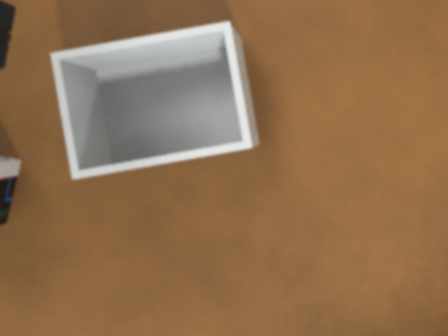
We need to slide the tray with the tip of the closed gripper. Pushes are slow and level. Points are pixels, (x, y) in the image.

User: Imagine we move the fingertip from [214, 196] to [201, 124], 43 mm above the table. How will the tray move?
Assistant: It slides, and turns counterclockwise by about 25° (seen from above).
